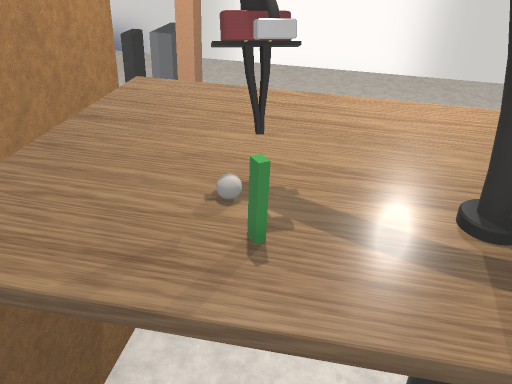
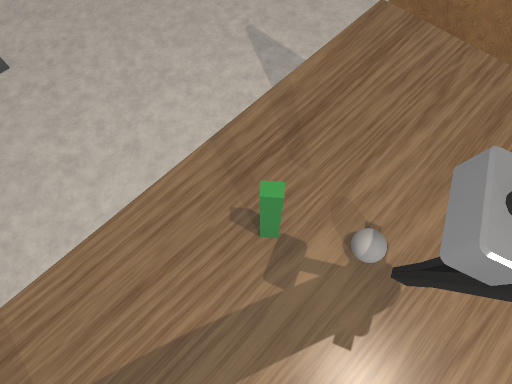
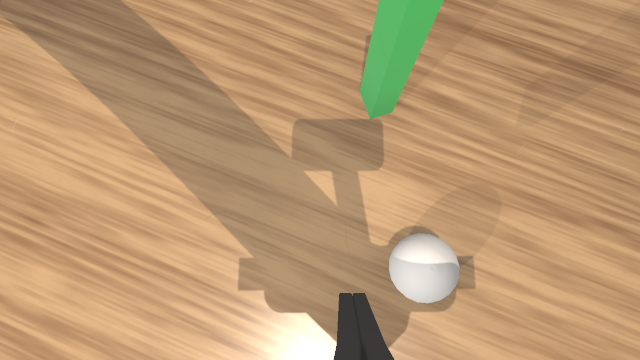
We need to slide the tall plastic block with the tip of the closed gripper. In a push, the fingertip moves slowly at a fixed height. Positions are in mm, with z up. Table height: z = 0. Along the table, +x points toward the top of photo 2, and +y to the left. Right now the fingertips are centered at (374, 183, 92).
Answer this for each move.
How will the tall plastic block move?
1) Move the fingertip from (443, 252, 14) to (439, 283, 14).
It slides, and turns clockwise by about 25° (seen from above).
